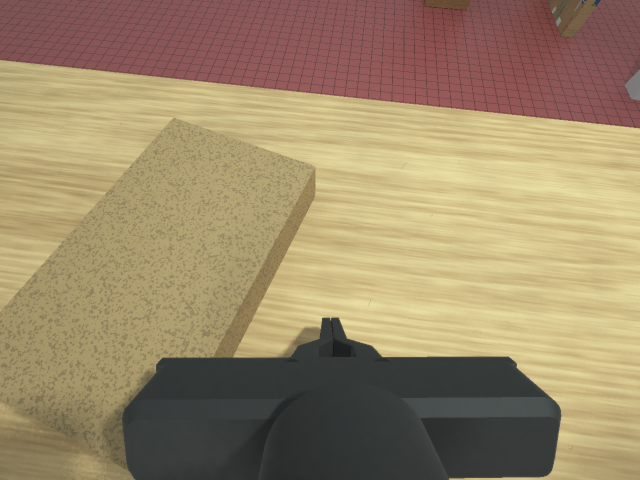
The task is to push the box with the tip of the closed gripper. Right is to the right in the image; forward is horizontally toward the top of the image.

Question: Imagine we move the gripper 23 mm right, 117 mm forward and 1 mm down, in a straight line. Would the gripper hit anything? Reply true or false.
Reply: false
